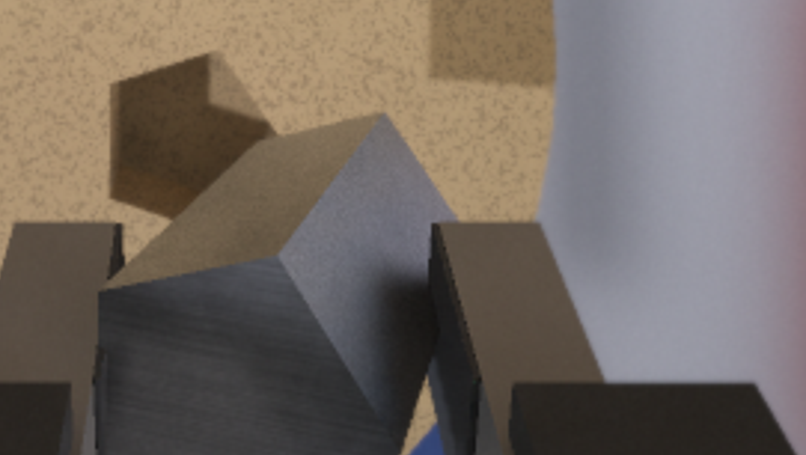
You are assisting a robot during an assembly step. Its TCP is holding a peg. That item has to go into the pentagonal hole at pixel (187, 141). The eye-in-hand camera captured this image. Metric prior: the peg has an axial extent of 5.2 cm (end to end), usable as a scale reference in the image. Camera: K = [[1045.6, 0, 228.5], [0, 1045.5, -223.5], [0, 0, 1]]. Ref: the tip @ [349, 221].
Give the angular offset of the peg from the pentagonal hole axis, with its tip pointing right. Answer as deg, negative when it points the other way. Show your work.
Tip at [349, 221]
50 mm back along its center line: [233, 405]
If it were straight, that would be at [408, 420]
The difference has a component of 172.4 px left
At about 10.23 px/mm, that's 172.4 / 10.23 = 16.9 mm
Its rear end leans asin(16.9 / 50) = 20° that way, so its tip points right
Final answer: 20
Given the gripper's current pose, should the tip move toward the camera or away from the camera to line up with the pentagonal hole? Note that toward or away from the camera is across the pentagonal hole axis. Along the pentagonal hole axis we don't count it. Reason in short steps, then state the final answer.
Tip at [349, 221], pentagonal hole at [187, 141]
Gap along the axis ≈ 37.5 mm
Pushed straight in, it lands at [325, 142]
Its miss has a component of 12.5 px away from the camera
Scale that way ≈ 5.64 px/mm
Offset = 12.5 / 5.64 = 2.2 mm
Final answer: toward
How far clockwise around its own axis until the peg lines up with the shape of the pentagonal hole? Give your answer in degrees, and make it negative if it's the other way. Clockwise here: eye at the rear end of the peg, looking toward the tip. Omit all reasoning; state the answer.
1
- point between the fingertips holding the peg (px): [276, 290]
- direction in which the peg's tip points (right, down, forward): [0.34, 0.04, 0.94]
